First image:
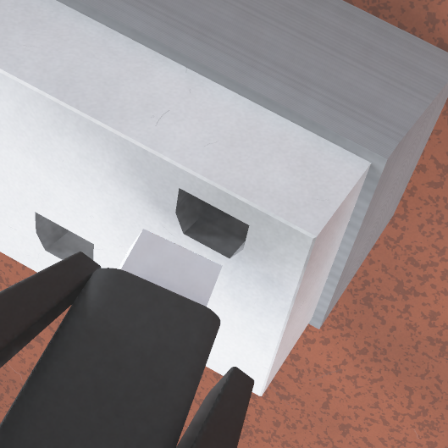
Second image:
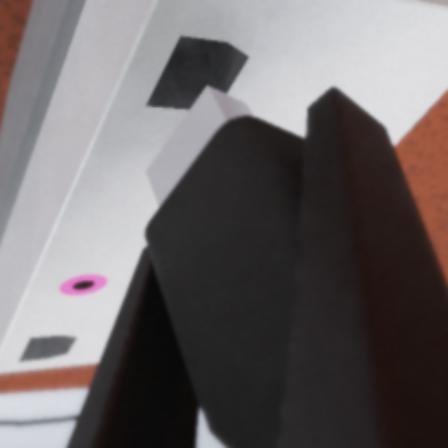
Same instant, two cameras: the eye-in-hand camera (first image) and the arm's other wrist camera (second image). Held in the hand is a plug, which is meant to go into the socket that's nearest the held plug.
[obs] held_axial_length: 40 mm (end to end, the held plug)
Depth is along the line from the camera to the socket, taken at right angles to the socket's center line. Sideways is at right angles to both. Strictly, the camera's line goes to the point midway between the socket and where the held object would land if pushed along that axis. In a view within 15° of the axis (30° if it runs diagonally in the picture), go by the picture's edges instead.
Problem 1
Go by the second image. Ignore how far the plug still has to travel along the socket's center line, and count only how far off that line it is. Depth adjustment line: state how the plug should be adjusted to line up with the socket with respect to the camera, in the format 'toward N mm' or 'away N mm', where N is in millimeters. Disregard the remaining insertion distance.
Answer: away 0.7 mm

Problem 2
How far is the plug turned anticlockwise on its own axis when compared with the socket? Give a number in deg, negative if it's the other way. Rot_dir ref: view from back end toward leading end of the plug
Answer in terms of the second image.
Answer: -18

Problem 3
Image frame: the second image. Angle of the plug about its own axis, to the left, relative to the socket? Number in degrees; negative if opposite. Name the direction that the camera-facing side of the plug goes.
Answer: -18

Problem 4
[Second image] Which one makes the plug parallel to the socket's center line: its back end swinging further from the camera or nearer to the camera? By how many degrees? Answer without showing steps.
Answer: further, 15 degrees

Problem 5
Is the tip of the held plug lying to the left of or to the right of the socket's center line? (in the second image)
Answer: left

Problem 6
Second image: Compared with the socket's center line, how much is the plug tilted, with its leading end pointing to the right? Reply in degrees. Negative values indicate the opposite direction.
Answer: -9

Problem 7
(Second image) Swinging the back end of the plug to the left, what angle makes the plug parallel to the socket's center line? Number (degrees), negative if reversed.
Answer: 9
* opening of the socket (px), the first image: (210, 226)
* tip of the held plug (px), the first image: (171, 263)
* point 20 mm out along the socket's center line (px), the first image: (133, 305)
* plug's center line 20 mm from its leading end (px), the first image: (119, 371)
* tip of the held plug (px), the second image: (208, 141)
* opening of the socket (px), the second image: (199, 76)
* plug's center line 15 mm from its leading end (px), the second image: (249, 221)
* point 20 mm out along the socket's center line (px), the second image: (232, 201)
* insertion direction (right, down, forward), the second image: [-0.25, -0.76, 0.60]
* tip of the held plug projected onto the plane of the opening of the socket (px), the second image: (191, 75)
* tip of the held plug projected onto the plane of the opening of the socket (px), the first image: (211, 222)
